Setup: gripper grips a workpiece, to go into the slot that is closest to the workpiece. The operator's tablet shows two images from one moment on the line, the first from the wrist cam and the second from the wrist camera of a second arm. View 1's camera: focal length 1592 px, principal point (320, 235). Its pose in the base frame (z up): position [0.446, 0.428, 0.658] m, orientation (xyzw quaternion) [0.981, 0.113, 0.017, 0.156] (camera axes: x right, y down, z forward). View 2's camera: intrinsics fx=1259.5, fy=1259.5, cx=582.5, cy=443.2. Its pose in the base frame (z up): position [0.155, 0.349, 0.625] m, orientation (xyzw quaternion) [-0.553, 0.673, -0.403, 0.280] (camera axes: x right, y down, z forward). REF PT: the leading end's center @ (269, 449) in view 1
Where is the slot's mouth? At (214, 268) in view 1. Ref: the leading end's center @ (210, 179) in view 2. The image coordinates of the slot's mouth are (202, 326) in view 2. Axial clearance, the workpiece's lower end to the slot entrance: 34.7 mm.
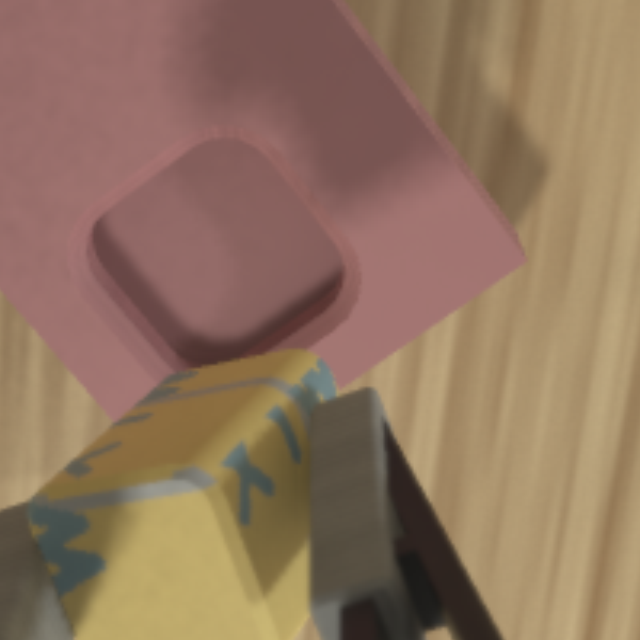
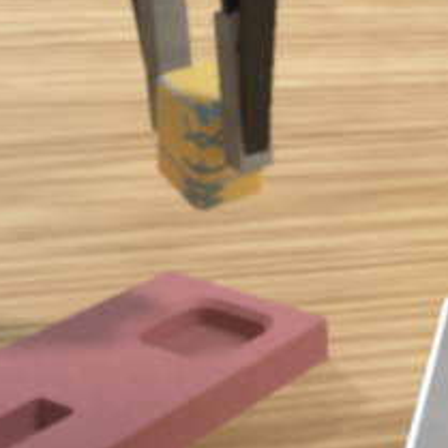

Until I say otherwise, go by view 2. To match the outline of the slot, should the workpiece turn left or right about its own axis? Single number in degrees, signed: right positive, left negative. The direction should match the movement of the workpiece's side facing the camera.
17
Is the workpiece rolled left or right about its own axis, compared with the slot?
Left
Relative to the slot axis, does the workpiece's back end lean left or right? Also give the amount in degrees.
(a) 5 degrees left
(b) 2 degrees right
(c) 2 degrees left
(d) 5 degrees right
d
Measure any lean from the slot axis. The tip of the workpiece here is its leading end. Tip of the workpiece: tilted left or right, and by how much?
Left by 5°
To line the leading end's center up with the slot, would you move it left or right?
Left
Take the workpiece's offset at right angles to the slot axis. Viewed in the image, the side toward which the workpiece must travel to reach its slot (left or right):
Left
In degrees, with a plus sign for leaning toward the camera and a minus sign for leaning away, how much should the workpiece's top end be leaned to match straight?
-21°
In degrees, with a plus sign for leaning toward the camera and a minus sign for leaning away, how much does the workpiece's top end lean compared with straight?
+21°
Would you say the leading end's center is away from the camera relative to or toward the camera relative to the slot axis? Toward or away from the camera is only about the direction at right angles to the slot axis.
Away
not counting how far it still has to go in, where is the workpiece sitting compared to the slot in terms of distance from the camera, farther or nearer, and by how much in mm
farther, 8.5 mm
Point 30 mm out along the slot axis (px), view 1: (195, 368)
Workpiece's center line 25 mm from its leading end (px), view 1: (151, 579)
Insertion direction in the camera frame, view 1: [0.00, -0.31, 0.95]
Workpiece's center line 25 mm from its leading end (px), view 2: (214, 92)
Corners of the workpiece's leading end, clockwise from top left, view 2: (157, 167), (221, 147), (263, 190), (199, 212)
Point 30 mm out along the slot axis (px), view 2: (191, 211)
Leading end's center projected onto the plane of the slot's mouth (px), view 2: (222, 310)
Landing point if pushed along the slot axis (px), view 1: (278, 320)
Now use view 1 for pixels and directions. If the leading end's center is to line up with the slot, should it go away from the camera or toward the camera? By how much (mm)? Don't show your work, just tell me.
Toward, 5.4 mm
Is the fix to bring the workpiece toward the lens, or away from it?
Toward the lens, 5.4 mm.
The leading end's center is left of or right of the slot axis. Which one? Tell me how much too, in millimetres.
Right, 8.2 mm
